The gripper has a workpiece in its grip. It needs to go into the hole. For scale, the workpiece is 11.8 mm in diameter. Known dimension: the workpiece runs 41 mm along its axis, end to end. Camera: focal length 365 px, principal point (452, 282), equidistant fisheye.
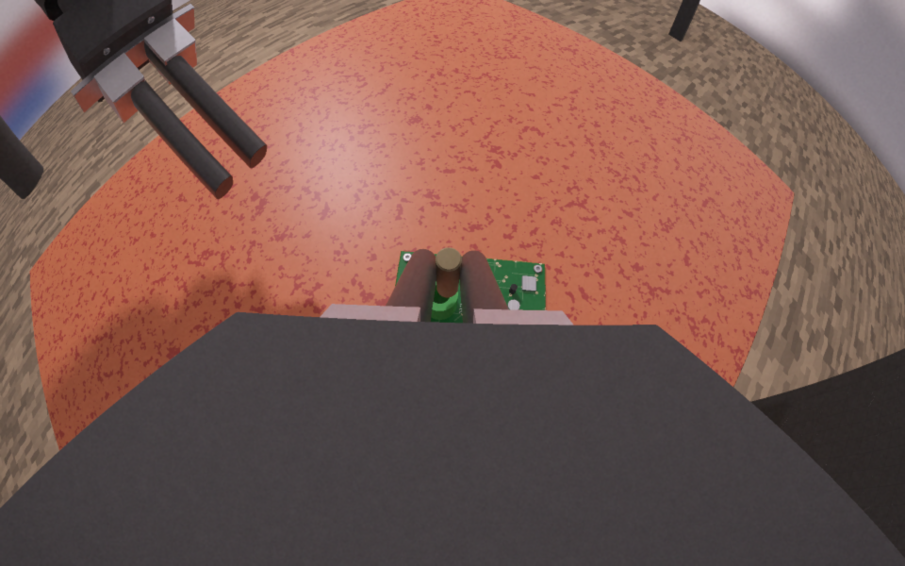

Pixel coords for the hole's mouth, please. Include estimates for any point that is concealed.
(439, 293)
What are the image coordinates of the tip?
(447, 287)
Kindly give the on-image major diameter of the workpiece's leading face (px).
18 px
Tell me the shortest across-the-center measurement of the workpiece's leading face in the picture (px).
17 px
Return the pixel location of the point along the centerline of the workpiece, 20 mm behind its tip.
(448, 275)
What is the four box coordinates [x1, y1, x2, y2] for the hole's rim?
[429, 284, 450, 303]
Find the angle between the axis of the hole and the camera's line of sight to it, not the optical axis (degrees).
23°
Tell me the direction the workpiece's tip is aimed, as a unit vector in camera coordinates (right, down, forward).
[-0.03, 0.33, 0.94]
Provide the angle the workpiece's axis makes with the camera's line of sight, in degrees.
18°
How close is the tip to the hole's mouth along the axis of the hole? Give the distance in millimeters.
9.3 mm
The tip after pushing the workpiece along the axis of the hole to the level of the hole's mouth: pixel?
(447, 294)
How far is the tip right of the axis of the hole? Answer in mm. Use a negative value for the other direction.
4.3
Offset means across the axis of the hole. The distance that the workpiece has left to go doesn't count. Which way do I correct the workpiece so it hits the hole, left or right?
left
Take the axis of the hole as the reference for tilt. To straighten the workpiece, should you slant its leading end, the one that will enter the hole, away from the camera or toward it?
toward
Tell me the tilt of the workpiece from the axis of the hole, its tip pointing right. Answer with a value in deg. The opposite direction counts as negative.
0
